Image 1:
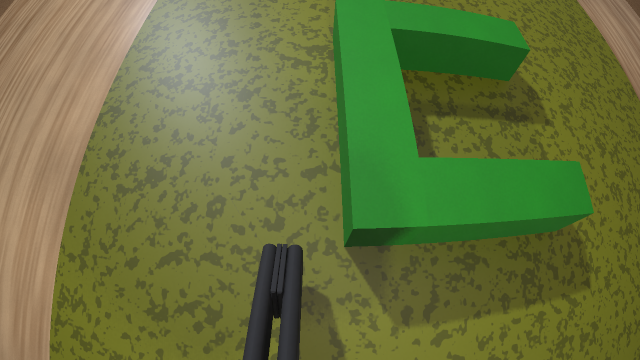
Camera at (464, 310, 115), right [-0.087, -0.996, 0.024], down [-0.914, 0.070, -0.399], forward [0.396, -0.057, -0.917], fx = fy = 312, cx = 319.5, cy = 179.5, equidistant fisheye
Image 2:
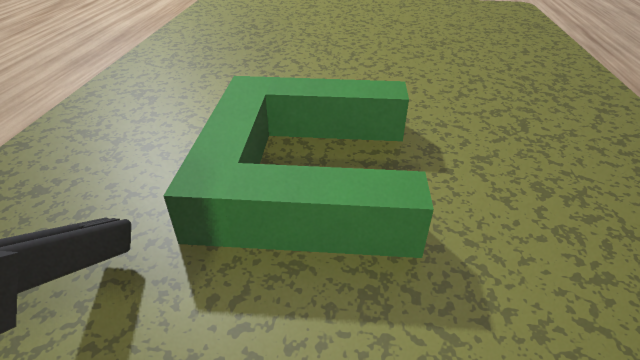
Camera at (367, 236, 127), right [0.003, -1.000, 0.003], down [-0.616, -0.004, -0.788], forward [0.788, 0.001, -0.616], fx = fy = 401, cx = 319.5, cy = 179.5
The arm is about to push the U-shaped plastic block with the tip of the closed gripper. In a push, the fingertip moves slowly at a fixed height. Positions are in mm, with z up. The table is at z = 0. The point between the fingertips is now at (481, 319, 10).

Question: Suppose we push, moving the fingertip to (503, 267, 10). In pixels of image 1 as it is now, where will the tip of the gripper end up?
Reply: (417, 187)

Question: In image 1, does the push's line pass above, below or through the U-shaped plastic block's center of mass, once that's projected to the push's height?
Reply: Below it

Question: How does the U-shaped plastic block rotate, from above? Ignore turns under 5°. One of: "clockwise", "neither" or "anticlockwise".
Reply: anticlockwise
